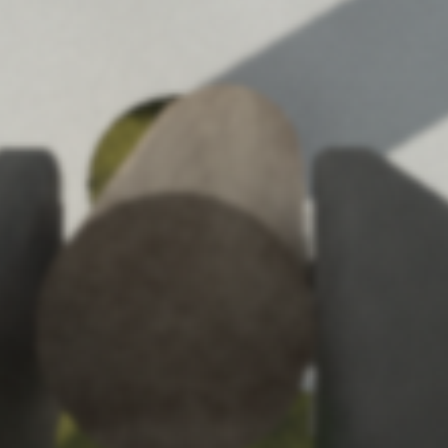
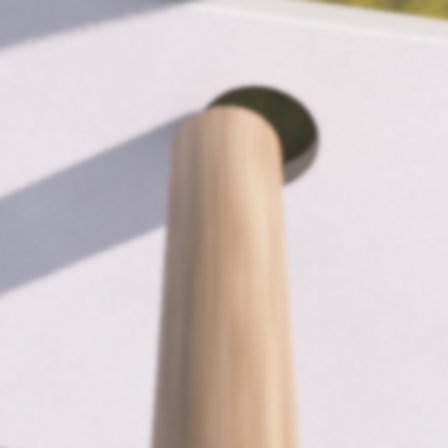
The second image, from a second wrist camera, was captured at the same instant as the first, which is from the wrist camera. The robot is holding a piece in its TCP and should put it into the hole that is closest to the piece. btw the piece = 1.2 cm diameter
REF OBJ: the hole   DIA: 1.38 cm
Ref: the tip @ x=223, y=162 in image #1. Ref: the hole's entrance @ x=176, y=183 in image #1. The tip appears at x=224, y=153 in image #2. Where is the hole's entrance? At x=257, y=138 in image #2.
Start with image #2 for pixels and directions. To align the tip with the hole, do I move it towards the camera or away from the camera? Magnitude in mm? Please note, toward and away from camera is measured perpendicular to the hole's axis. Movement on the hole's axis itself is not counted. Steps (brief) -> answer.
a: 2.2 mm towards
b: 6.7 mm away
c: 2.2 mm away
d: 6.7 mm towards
Tip at x=224, y=153, hole at x=257, y=138
Gap along the axis ≈ 0.8 mm
Pushed straight in, it lands at x=225, y=149
Its miss has a component of 16.4 px away from the camera
Scale that way ≈ 7.62 px/mm
Offset = 16.4 / 7.62 = 2.2 mm
So: a
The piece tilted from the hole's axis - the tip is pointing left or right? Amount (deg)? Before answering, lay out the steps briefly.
Tip at x=224, y=153
30 mm back along its center line: x=225, y=339
If it were straight, that would be at x=189, y=337
The difference has a component of 35.2 px right
At about 11.25 px/mm, that's 35.2 / 11.25 = 3.1 mm
Its tail end leans asin(3.1 / 30) = 6° that way, so its tip points left
So: Left, 6 deg
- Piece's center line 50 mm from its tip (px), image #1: x=192, y=269
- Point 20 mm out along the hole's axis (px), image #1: x=191, y=220
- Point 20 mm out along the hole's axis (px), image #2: x=240, y=250
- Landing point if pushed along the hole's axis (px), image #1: x=222, y=161
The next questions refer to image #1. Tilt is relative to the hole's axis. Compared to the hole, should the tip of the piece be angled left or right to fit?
Left.
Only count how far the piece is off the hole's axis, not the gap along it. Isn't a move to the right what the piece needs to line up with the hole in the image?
No
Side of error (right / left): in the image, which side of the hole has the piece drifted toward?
Right
